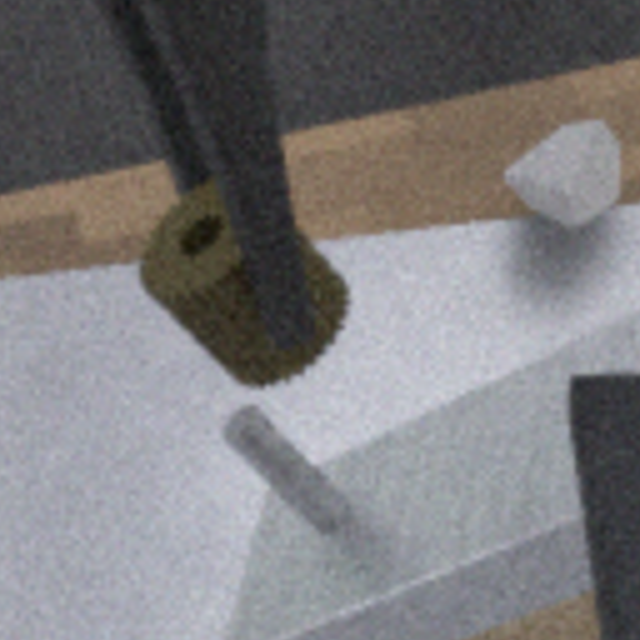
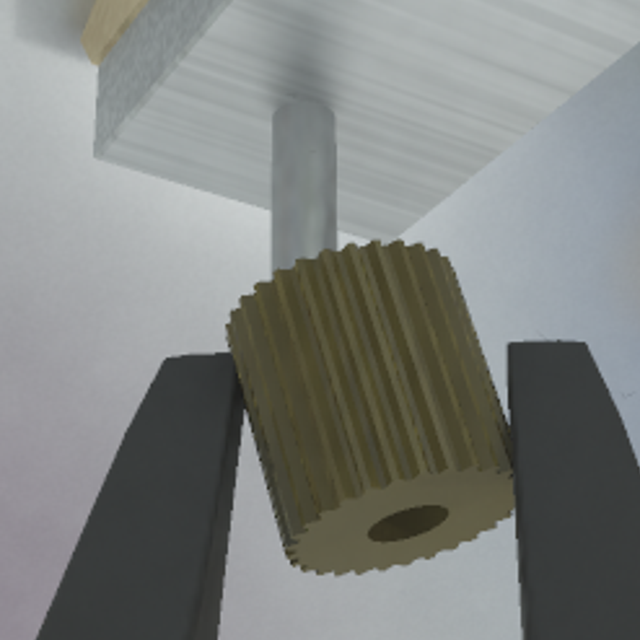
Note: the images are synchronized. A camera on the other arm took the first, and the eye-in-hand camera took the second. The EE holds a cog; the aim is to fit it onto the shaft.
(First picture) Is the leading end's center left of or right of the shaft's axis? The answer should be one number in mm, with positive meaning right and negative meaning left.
+14.9
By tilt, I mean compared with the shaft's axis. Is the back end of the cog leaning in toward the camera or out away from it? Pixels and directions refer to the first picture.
toward
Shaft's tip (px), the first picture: [238, 421]
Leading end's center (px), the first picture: [287, 327]
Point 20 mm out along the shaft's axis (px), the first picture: [151, 333]
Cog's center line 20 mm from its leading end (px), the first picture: [210, 245]
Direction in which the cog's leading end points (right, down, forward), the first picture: [0.56, 0.53, 0.63]
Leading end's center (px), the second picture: [340, 306]
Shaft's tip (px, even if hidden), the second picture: [304, 310]
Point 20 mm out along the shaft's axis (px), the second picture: [305, 491]
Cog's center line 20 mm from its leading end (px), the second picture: [400, 499]
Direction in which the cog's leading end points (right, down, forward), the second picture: [-0.26, -0.87, 0.41]
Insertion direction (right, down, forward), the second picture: [-0.01, -0.91, 0.41]
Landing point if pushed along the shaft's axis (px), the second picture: [339, 235]
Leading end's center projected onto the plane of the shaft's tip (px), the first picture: [319, 361]
